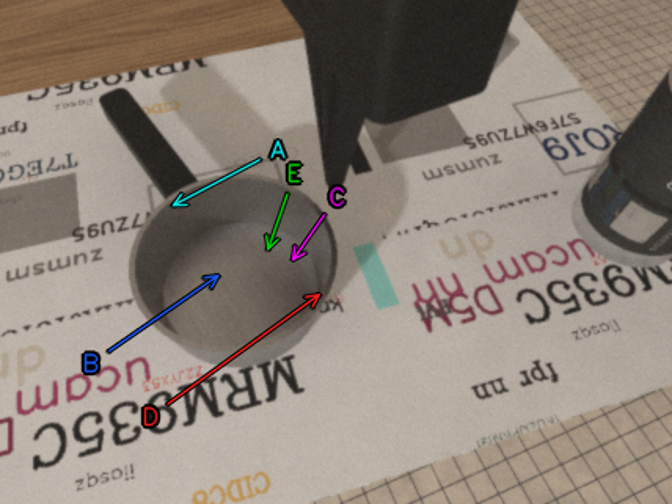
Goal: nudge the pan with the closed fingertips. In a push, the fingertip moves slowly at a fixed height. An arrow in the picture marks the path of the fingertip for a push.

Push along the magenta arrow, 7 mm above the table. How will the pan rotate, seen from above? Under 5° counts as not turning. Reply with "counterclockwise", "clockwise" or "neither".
clockwise
